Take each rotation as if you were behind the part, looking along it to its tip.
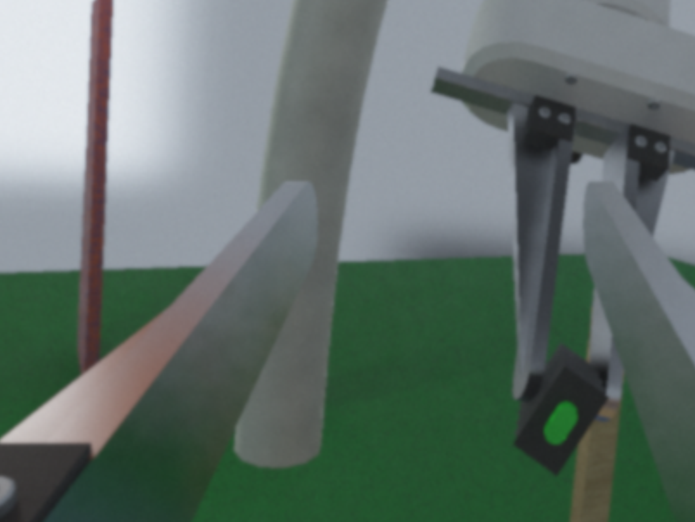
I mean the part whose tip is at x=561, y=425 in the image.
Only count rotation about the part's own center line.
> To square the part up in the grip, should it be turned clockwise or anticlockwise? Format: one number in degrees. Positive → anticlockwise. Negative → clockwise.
-19
